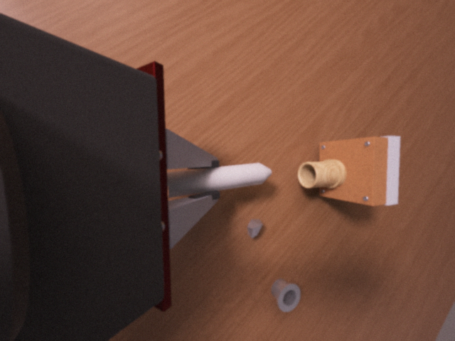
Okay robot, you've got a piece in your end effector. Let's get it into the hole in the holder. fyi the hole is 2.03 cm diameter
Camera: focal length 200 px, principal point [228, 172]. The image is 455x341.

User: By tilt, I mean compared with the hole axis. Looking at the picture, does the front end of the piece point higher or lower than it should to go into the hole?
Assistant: higher
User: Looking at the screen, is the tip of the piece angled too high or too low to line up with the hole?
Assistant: Too high
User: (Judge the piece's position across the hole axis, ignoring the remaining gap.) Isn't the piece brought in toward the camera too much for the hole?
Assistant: Yes
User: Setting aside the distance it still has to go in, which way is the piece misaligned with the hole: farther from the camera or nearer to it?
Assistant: Nearer
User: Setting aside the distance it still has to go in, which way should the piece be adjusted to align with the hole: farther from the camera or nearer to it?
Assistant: Farther
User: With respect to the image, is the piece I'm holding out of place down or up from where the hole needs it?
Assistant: up
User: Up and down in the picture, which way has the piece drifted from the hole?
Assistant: Up
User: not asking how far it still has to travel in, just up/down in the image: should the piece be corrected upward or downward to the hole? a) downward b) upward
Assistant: a
